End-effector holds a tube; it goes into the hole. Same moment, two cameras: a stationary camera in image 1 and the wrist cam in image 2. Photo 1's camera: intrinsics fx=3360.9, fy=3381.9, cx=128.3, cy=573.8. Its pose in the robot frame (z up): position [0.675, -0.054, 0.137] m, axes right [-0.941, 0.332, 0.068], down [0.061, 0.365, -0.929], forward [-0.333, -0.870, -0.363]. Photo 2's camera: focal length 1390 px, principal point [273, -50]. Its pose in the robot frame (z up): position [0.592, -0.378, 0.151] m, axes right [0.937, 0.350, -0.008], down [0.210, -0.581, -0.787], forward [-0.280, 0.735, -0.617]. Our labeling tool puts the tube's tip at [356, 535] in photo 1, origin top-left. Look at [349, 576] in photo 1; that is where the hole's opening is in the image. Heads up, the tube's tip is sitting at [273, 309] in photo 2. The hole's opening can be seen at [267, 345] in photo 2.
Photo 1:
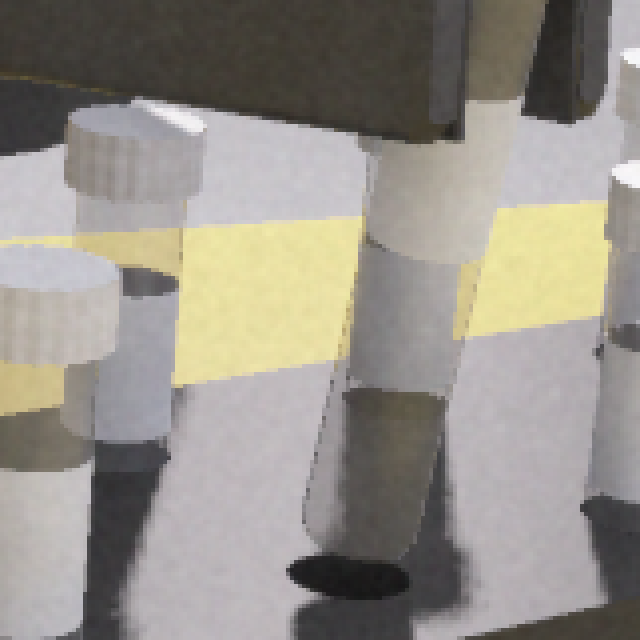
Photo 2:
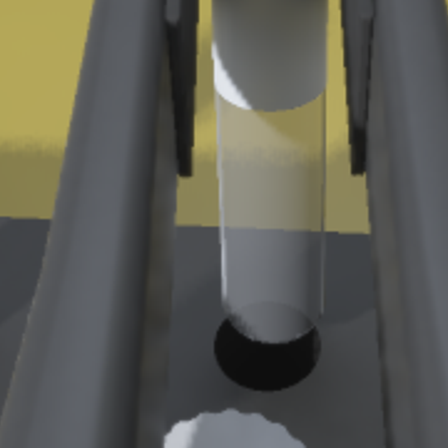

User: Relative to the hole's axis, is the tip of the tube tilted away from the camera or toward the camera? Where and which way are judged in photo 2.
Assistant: Toward

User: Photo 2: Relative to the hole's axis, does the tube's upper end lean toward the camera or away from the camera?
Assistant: Away

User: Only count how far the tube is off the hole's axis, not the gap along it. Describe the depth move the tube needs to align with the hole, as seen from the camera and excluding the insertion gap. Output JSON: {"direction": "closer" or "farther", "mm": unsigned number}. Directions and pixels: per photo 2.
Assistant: {"direction": "closer", "mm": 1.1}

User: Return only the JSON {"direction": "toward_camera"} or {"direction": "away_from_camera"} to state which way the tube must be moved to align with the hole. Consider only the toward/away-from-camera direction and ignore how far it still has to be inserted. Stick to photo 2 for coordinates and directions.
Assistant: {"direction": "toward_camera"}
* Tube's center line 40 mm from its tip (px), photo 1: [458, 94]
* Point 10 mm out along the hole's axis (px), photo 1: [360, 466]
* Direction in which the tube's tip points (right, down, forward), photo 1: [-0.17, 0.87, 0.47]
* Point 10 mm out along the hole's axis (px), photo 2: [266, 281]
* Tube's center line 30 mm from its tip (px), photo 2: [270, 56]
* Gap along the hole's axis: 0.0042 m
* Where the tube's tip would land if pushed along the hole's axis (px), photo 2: [274, 335]
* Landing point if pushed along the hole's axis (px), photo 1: [352, 581]

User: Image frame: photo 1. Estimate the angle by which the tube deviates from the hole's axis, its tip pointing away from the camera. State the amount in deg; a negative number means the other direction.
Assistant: 6

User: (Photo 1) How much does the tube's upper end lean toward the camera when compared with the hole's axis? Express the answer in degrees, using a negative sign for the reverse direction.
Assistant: 6
